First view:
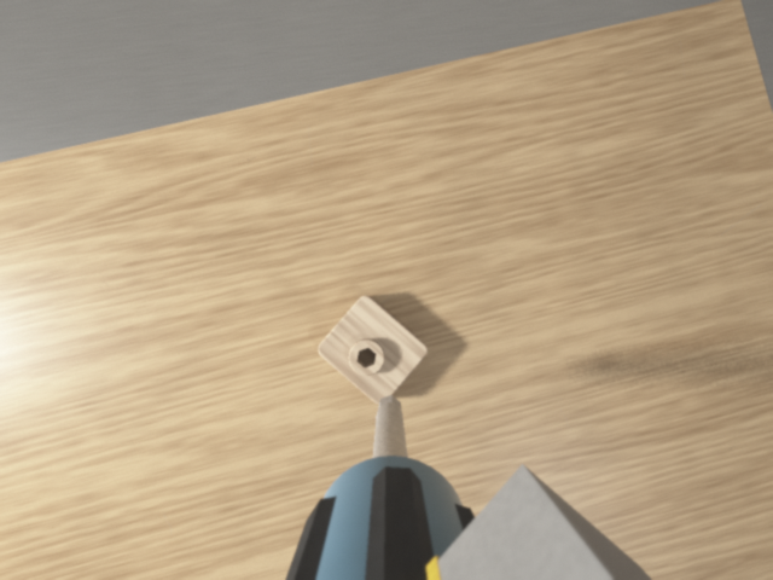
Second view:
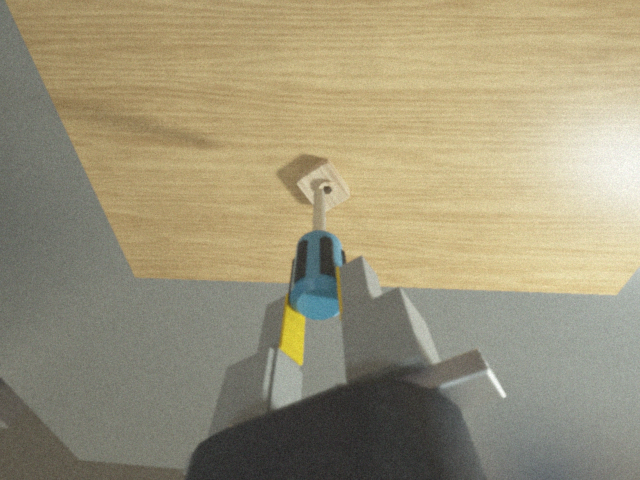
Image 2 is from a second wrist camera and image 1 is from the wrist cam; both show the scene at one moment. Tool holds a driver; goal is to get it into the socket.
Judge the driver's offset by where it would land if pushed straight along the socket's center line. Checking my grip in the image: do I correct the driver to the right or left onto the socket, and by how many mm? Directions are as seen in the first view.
Left, 7.9 mm
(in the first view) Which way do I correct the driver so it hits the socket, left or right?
left
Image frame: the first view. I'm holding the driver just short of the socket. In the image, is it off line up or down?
down
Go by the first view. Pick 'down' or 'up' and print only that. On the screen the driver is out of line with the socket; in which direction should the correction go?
up
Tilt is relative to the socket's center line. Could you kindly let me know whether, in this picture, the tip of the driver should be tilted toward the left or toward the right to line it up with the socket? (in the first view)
The tip should be tilted toward the left.
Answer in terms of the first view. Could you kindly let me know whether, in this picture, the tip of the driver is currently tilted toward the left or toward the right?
The tip is tilted toward the right.
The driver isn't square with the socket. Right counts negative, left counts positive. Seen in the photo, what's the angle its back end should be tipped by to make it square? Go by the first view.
-2.2°
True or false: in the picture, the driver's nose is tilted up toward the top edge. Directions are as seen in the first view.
True
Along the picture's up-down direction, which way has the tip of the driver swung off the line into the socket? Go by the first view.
Upward
